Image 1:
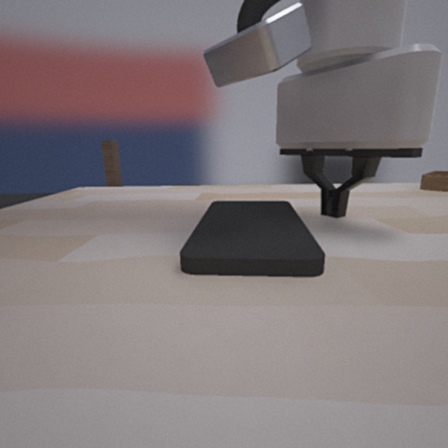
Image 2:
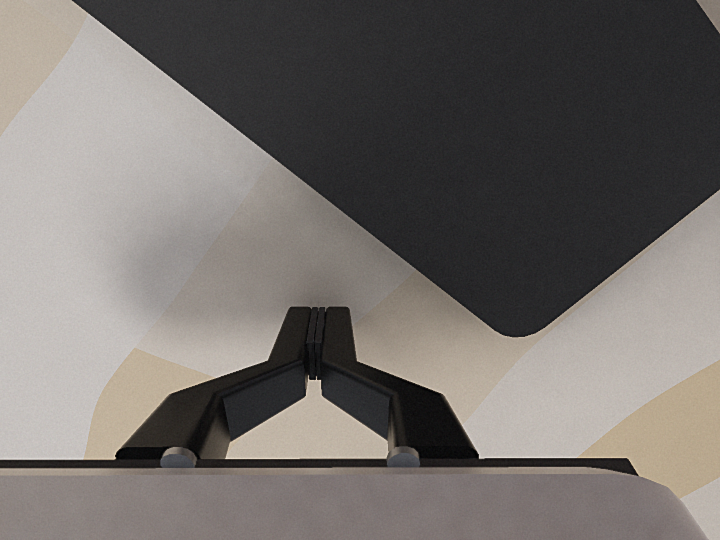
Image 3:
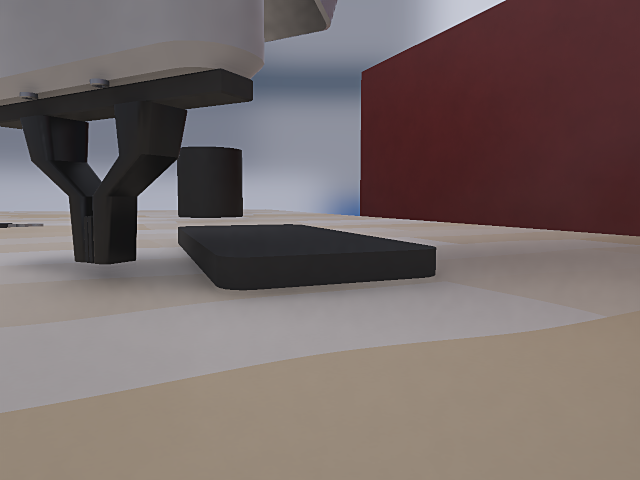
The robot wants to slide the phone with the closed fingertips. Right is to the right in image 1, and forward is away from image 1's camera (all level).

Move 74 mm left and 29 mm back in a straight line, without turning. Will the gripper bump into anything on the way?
Yes.
